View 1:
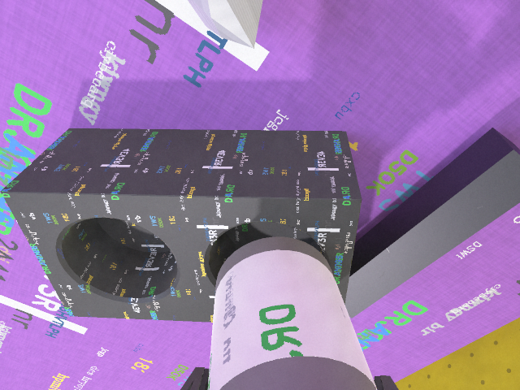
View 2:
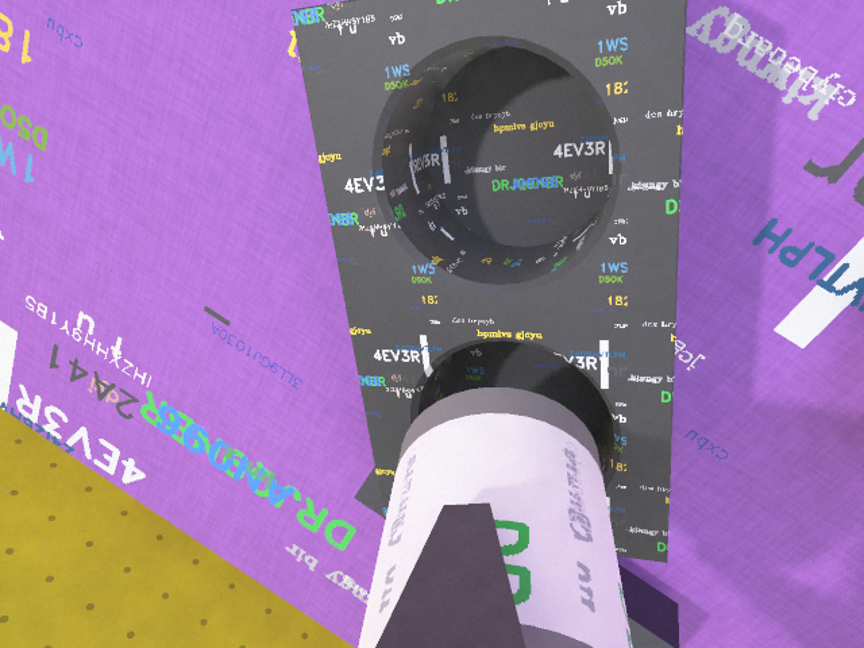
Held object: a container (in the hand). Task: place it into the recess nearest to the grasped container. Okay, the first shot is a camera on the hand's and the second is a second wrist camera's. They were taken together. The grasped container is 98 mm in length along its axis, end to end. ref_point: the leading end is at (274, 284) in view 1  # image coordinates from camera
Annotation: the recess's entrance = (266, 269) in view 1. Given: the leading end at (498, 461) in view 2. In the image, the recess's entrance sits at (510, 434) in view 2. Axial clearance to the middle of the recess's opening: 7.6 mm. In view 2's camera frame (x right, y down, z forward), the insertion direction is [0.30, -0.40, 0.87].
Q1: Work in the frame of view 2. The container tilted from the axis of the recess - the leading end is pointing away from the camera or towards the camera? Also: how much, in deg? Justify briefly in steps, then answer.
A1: Leading end at (498, 461)
20 mm back along its center line: (497, 514)
If it were straight, that would be at (481, 506)
The difference has a component of 3.5 px away from the camera
At about 2.88 px/mm, that's 3.5 / 2.88 = 1.2 mm
Its back end leans asin(1.2 / 20) = 3° that way, so its leading end points towards the camera
So: 3° towards

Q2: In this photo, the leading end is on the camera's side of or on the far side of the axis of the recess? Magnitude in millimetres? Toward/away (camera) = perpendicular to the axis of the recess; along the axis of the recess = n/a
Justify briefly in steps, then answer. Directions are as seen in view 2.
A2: View 2: leading end at (498, 461), recess at (510, 434)
View 1: leading end at (274, 284), recess at (266, 269)
Let g be the gap along the axis, d the offset away from view 2's camera, and s the offset to the right in view 2
s ≈ -0.5 mm
In view 2 it looks 8.4 mm out along the axis: 0.59 g + 0.81 d = 8.4
In view 1 it looks 4.4 mm across the axis (right is positive): 0.96 d + 0.29 s = 4.4
Solving: g = 7.7 mm, d = 4.7 mm
So: 4.7 mm to the far side

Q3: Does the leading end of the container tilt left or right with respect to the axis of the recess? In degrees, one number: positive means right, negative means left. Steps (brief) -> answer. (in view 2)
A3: Leading end at (498, 461)
20 mm back along its center line: (497, 514)
If it were straight, that would be at (481, 506)
The difference has a component of 18.2 px right
At about 3.86 px/mm, that's 18.2 / 3.86 = 4.7 mm
Its back end leans asin(4.7 / 20) = 14° that way, so its leading end points left
So: -14
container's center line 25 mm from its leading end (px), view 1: (279, 321)
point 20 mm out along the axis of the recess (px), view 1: (263, 302)
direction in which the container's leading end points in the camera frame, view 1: [-0.08, -0.42, 0.90]
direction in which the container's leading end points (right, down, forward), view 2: [0.09, -0.52, 0.85]
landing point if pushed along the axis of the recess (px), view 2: (504, 446)
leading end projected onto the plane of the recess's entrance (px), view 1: (275, 272)

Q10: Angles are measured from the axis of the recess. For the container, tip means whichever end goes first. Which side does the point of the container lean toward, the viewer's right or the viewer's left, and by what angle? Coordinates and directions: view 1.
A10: The viewer's left, 7°

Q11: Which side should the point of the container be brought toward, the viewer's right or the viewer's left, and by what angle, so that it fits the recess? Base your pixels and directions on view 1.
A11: The viewer's right, 7°
